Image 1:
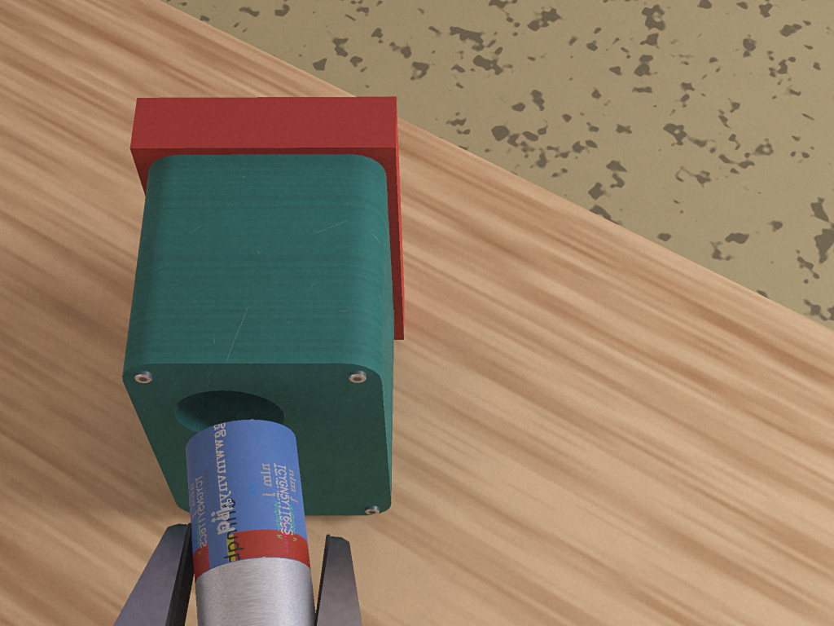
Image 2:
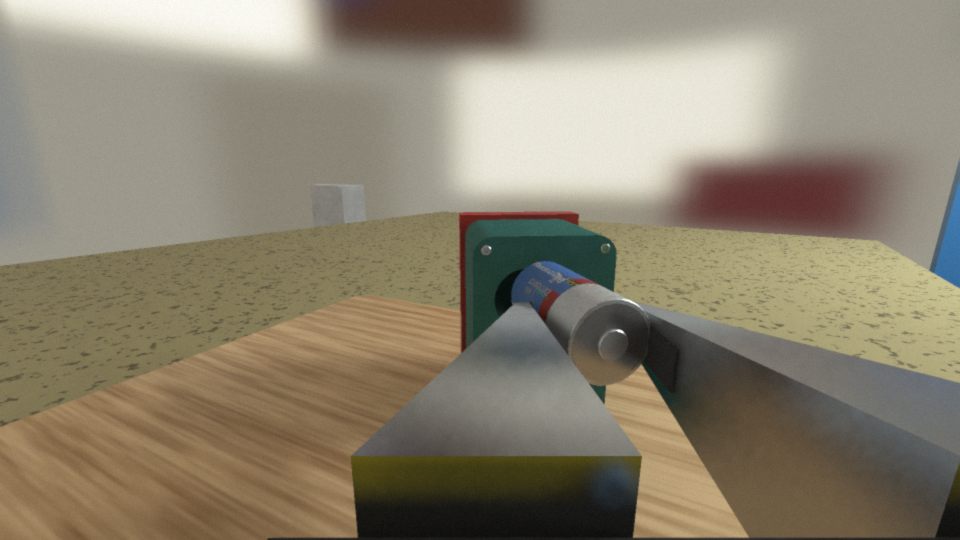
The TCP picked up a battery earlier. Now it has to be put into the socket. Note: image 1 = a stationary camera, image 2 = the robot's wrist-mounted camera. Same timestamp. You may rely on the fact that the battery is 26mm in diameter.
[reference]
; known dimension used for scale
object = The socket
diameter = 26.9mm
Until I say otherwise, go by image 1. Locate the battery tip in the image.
(240, 443)

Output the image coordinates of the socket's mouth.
(229, 415)

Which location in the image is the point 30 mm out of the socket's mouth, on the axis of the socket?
(219, 531)

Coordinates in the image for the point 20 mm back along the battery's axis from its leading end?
(248, 521)

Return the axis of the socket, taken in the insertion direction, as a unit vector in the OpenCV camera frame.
[0.01, -0.86, 0.50]

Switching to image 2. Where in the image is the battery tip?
(542, 293)

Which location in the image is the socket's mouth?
(526, 299)

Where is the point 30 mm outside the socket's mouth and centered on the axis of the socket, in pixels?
(543, 325)

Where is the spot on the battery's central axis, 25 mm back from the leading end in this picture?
(570, 314)

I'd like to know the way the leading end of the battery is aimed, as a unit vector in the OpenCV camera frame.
[-0.24, -0.23, 0.94]

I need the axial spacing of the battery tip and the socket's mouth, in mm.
10.2

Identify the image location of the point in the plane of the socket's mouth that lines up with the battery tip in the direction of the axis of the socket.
(536, 286)

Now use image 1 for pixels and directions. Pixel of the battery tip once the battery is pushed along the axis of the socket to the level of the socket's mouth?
(243, 404)

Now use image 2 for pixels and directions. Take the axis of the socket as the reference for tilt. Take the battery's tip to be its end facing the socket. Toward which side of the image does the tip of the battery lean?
Left

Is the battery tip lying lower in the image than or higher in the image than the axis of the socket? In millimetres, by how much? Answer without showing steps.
5.8 mm higher

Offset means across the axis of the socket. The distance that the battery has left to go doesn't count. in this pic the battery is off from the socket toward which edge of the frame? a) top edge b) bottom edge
a

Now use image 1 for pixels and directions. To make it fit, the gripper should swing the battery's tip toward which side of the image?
Right

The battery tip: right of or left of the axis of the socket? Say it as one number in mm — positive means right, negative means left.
3.3

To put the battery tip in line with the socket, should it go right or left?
Left
